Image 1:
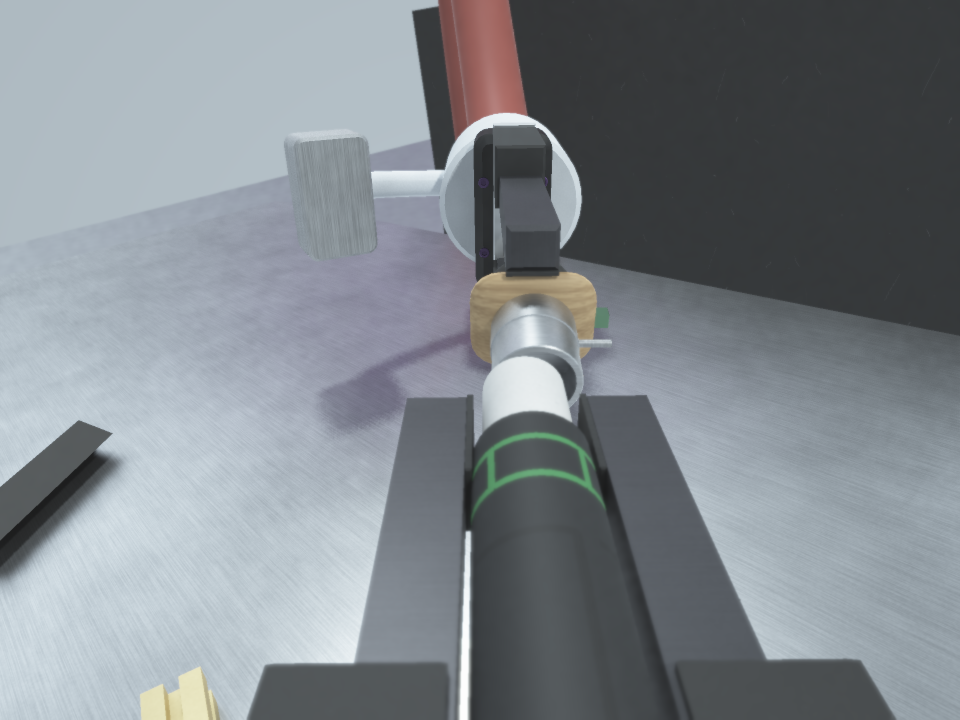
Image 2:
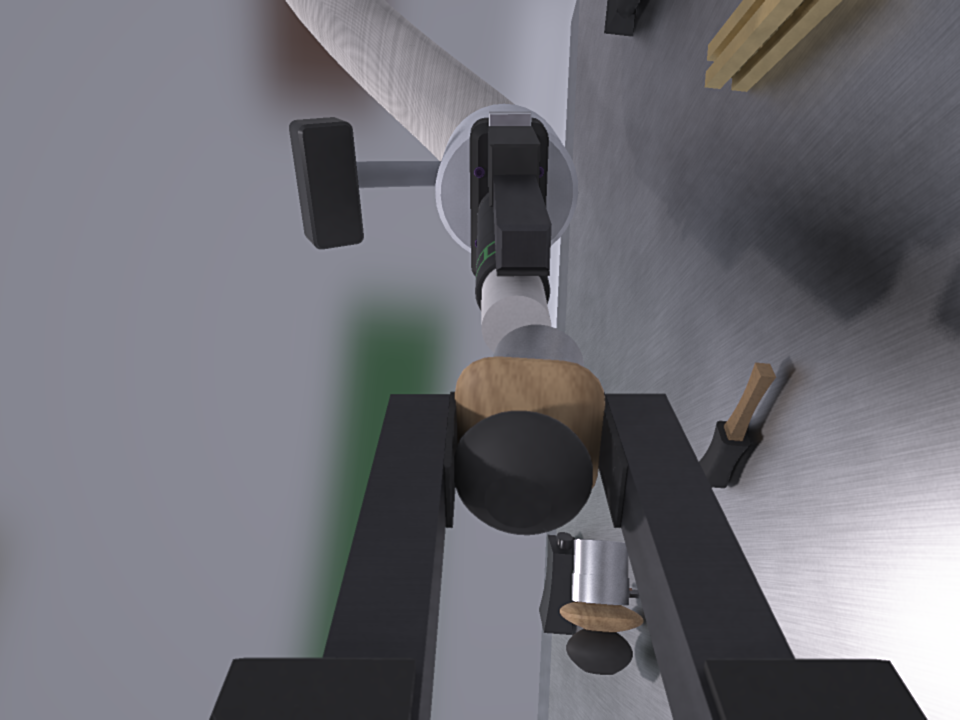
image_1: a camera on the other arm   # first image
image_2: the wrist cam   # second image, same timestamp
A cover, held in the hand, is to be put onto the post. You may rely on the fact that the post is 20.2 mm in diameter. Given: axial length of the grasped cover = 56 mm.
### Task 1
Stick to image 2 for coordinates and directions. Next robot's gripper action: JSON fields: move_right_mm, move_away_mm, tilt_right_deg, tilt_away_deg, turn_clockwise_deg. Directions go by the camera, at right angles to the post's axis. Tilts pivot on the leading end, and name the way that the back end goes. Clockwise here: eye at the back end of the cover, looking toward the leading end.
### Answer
{"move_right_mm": -4.6, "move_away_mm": -5.4, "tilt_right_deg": 8, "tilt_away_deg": 0, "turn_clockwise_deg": 0}
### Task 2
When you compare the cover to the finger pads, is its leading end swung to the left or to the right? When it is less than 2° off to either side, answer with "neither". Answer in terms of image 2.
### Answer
right
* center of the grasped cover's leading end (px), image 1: (537, 384)
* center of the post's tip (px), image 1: (523, 393)
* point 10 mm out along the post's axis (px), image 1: (521, 373)
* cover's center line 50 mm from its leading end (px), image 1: (530, 293)
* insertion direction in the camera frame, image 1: [0.00, 0.45, -0.89]
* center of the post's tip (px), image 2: (516, 328)
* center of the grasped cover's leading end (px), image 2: (537, 365)
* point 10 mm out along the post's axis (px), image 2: (518, 343)
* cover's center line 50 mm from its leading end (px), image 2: (520, 482)
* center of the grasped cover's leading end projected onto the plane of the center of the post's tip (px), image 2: (534, 343)
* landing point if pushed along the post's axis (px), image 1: (541, 411)
